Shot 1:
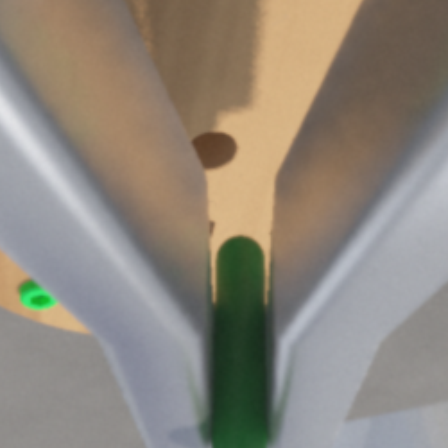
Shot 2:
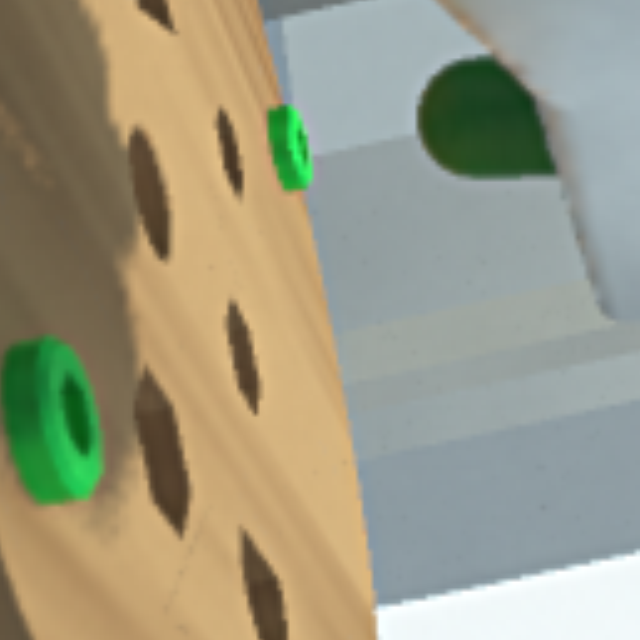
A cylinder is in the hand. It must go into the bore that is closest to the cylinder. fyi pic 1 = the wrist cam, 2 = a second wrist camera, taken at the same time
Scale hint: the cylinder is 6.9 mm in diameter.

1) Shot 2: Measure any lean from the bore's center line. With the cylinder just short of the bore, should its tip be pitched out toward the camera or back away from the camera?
Out toward the camera
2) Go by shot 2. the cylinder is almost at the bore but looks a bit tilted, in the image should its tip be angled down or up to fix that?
its tip should be angled down.
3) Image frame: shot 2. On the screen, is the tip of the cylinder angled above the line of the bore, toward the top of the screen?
Yes
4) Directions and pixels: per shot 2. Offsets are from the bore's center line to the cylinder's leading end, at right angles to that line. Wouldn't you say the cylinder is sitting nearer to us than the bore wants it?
No
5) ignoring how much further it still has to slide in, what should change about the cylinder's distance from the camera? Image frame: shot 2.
make it closer
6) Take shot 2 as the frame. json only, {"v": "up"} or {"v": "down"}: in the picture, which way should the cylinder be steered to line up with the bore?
{"v": "down"}
